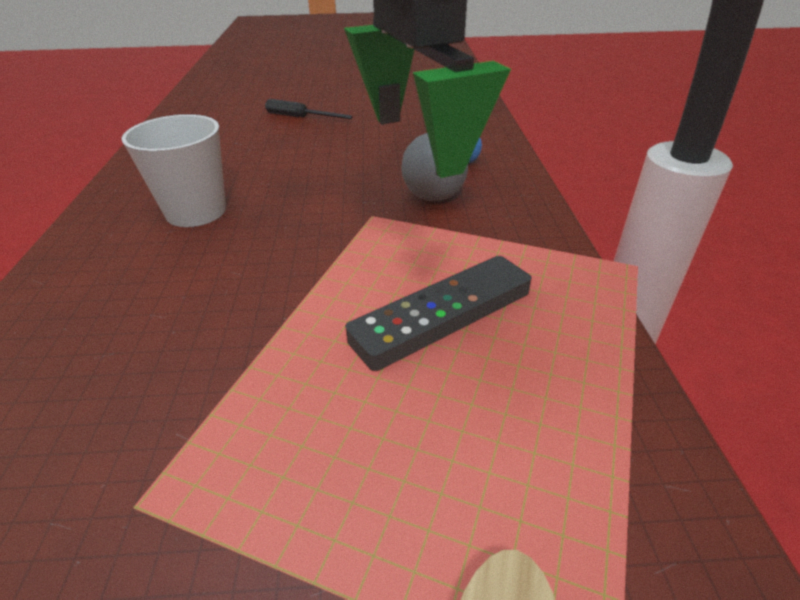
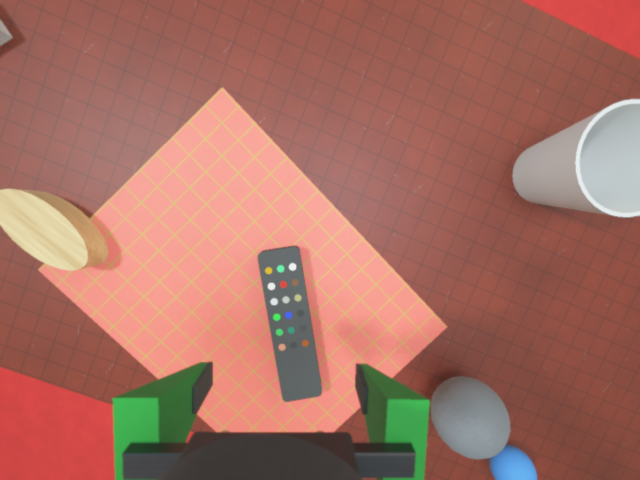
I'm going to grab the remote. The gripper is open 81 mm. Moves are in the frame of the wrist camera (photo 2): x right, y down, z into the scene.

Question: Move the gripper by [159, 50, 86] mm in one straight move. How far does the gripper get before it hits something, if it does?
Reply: All the way

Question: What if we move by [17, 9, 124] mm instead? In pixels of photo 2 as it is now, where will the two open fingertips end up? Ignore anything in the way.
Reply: [275, 325] and [357, 327]

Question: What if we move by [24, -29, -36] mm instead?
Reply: [236, 344] and [415, 347]

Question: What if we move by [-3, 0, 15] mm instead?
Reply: [217, 362] and [347, 363]

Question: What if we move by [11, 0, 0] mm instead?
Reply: [231, 373] and [373, 374]
